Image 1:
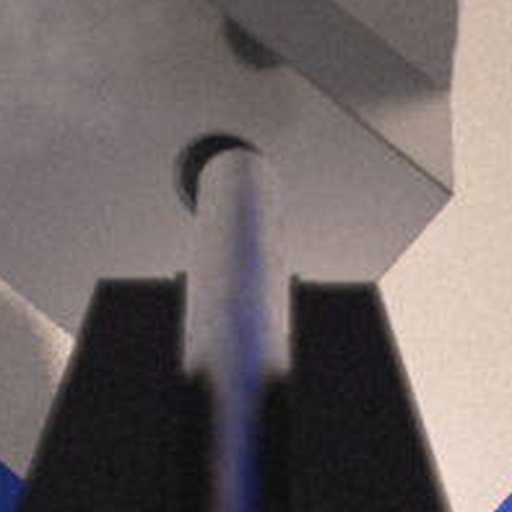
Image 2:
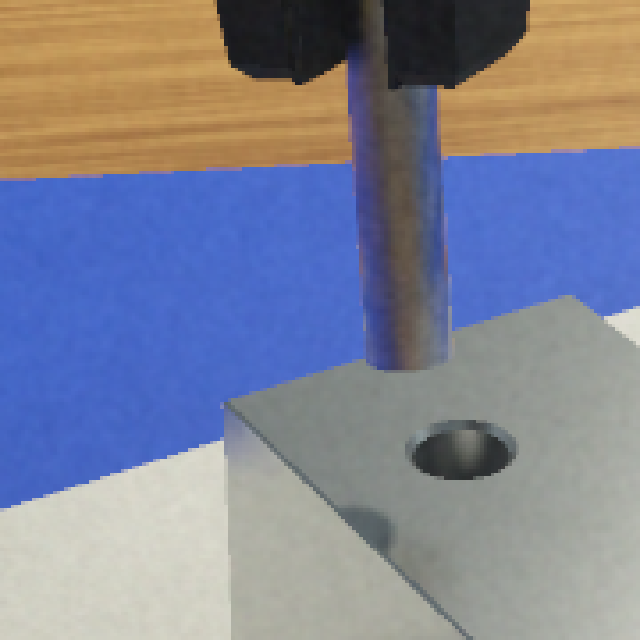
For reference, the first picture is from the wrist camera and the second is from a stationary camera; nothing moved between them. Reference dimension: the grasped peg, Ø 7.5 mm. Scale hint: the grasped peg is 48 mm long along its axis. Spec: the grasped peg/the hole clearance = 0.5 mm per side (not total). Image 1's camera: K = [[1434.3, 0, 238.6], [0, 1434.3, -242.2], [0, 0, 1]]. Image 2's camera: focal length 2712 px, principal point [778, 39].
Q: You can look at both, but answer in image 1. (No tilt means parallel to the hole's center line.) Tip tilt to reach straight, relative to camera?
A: 6.4° away from the camera.

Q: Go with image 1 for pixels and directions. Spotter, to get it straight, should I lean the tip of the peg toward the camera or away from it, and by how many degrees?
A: Away from the camera, 6.4°

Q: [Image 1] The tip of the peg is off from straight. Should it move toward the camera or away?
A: away

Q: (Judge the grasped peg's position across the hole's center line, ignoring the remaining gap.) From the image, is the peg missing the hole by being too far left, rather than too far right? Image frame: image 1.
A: No

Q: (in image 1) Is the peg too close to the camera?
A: Yes.

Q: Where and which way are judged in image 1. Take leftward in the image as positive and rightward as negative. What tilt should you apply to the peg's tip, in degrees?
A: -9.5°
